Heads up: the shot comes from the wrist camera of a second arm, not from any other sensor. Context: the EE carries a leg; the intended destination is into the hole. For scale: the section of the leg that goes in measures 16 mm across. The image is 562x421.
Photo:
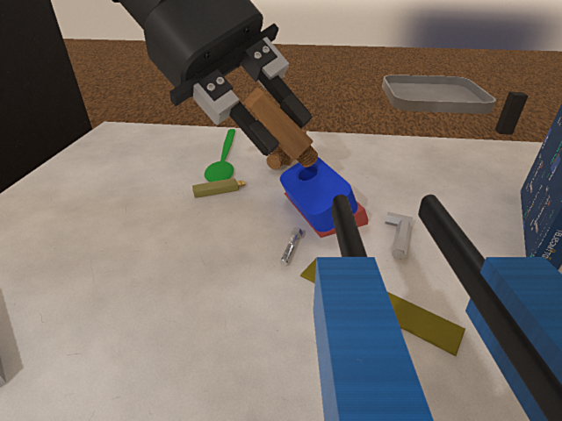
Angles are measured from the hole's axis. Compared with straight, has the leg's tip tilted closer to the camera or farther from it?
Farther from the camera.
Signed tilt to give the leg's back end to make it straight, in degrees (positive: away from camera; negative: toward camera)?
+4°
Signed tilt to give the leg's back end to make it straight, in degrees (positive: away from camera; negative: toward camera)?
+4°
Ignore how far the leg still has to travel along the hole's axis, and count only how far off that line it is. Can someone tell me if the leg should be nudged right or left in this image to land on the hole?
It should be nudged left.
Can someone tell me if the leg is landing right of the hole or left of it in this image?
It's landing right of it.
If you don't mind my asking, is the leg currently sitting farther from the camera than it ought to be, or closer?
farther
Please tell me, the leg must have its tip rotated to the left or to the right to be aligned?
To the left.
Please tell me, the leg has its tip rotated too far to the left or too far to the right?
Too far to the right.
